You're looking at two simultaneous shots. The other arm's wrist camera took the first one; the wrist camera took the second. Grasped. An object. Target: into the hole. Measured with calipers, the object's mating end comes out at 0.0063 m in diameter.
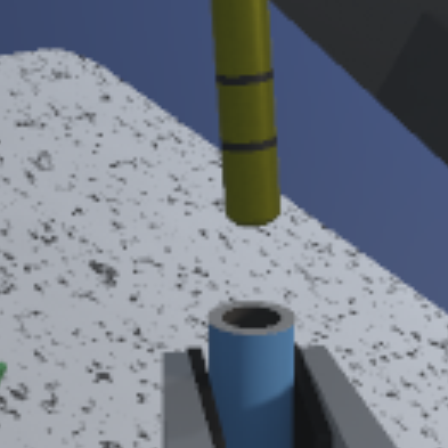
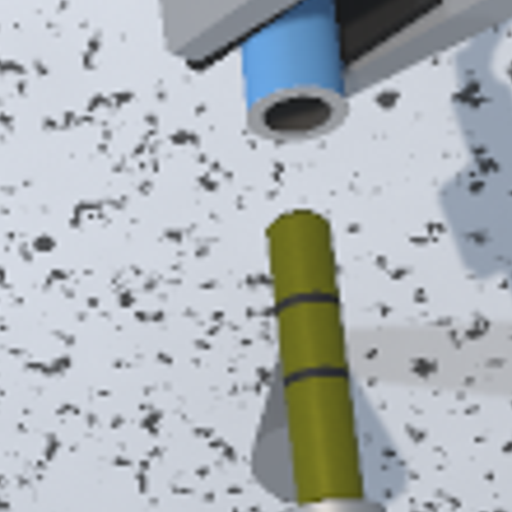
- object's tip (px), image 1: (253, 221)
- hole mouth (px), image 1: (251, 317)
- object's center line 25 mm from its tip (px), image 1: (239, 2)
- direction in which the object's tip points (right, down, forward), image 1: [0.10, 0.95, 0.29]
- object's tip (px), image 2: (297, 219)
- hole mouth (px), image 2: (297, 114)
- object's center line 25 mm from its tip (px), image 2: (326, 463)
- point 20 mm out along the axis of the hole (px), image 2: (317, 294)
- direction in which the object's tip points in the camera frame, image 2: [-0.08, -0.95, 0.31]
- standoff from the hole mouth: 11 mm
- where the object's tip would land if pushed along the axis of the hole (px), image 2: (286, 119)
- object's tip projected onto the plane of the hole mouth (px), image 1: (252, 313)
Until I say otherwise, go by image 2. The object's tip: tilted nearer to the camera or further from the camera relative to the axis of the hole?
nearer
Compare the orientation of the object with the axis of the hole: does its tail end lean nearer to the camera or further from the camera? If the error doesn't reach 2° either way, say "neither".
further
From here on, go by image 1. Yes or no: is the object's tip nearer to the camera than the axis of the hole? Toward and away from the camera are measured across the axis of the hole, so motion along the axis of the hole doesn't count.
no
